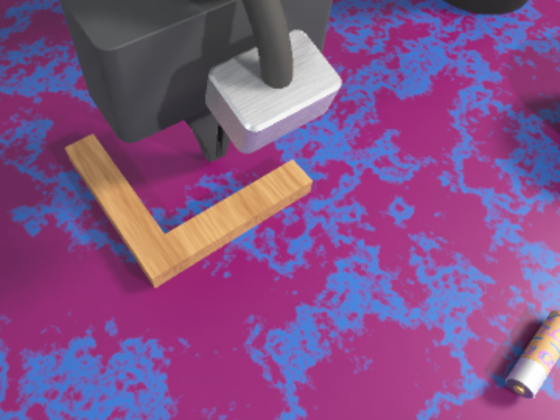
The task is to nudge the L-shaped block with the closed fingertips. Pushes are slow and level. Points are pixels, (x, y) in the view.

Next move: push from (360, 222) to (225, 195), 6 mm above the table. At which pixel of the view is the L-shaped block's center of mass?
(176, 208)

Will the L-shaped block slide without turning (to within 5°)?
No
